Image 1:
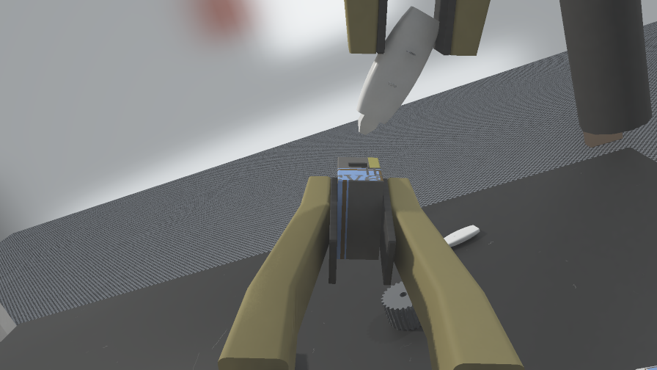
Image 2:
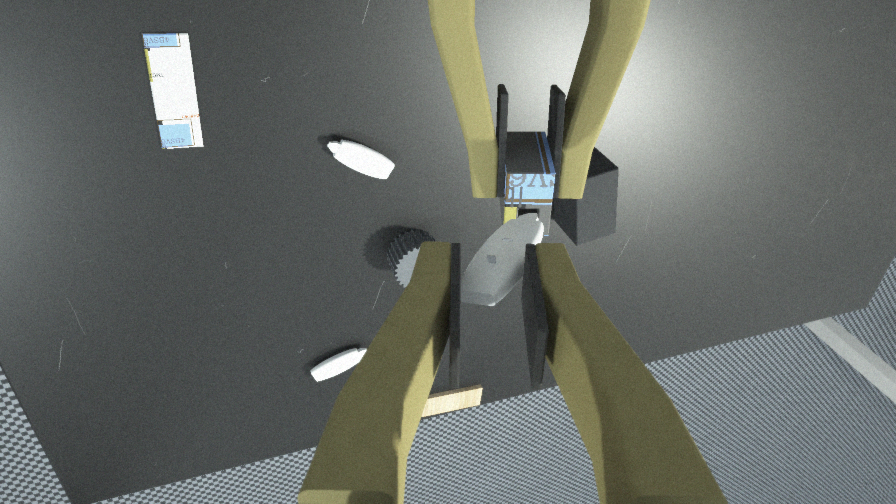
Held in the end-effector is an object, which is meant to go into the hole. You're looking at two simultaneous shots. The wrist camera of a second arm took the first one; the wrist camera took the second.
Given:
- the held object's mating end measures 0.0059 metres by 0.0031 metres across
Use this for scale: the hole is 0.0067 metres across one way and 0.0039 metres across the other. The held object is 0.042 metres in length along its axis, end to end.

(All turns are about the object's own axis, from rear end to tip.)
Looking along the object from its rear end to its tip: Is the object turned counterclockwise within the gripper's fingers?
Yes

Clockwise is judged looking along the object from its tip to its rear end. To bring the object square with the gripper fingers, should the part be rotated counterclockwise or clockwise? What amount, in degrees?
13.9 degrees counterclockwise

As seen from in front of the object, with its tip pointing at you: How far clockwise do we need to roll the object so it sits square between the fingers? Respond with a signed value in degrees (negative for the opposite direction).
-13.9

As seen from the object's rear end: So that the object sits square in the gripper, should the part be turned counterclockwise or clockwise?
Clockwise
